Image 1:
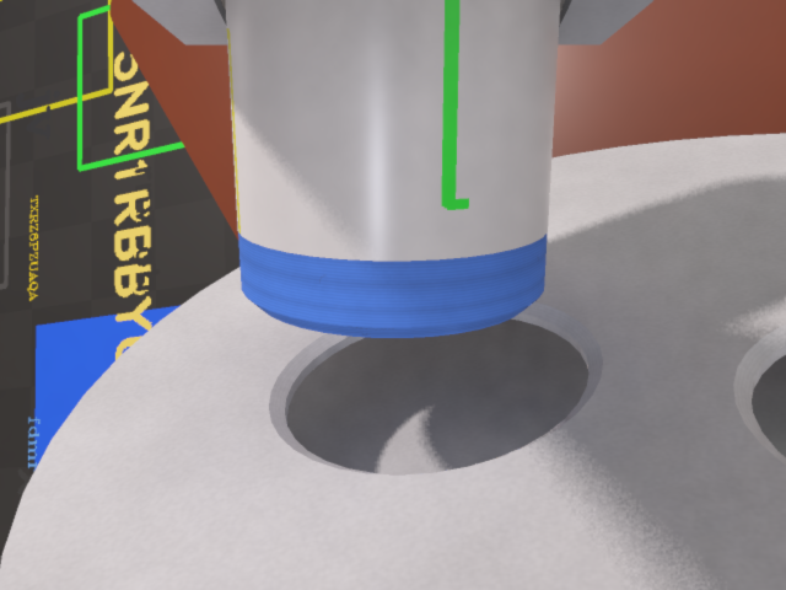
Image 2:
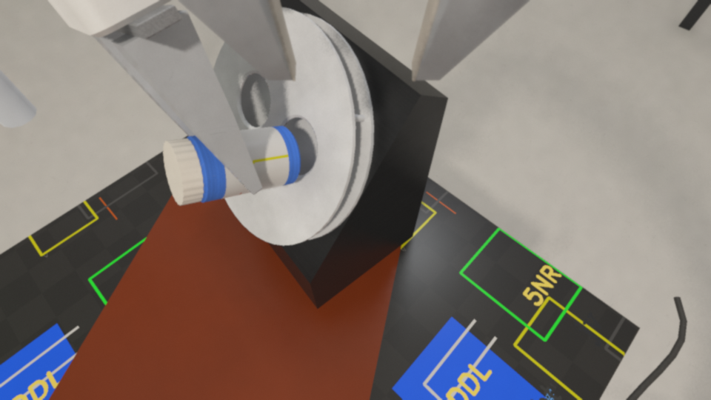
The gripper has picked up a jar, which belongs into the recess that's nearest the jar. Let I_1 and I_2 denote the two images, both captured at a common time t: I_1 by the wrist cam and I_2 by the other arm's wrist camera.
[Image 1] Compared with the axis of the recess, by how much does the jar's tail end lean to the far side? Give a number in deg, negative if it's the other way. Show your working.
If it were straight, the jar would be seen about 66° from end-on
It's seen about 73° from end-on
Its tail end leans 73 - 66 = 7° to the far side, so its leading end points to the near side
Final answer: 7
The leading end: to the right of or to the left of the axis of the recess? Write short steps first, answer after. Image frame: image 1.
Leading end at (393, 292), recess at (432, 369)
Gap along the axis ≈ 11.0 mm
Pushed straight in, it lands at (405, 357)
Its miss has a component of 23.6 px left
Scale that way ≈ 6.71 px/mm
Offset = 23.6 / 6.71 = 3.5 mm
Final answer: left
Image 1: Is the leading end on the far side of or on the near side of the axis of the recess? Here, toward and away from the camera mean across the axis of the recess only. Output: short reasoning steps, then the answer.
Image 1: leading end at (393, 292), recess at (432, 369)
Image 2: leading end at (287, 154), recess at (295, 146)
Let g be the gap along the axis, d the offset away from image 1's camera, and s the offset to the right in image 1
s ≈ -3.5 mm
In image 1 it looks 12.0 mm out along the axis: 0.87 g + 0.5 d + 0.01 s = 12.0
In image 2 it looks 5.7 mm across the axis (down is positive): 0.98 d - 0.22 s = 5.7
Solving: g = 10.9 mm, d = 5.0 mm
Final answer: far side
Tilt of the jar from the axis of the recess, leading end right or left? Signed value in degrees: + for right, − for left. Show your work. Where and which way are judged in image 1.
Leading end at (393, 292)
30 mm back along its center line: (393, 80)
If it were straight, that would be at (352, 88)
The difference has a component of 40.9 px right
At about 7.48 px/mm, that's 40.9 / 7.48 = 5.5 mm
Its tail end leans asin(5.5 / 30) = 11° that way, so its leading end points left
Final answer: -11
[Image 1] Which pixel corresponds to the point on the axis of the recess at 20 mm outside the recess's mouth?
(409, 243)
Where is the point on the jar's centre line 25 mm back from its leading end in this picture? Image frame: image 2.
(256, 160)
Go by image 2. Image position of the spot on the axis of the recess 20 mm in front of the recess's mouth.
(275, 147)
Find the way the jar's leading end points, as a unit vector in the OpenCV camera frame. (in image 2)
[0.79, -0.21, 0.58]
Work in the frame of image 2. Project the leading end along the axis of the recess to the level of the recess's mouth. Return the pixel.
(298, 154)
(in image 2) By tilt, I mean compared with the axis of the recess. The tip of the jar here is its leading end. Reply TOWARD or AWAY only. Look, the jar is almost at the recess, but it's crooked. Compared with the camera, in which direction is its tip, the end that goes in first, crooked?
TOWARD
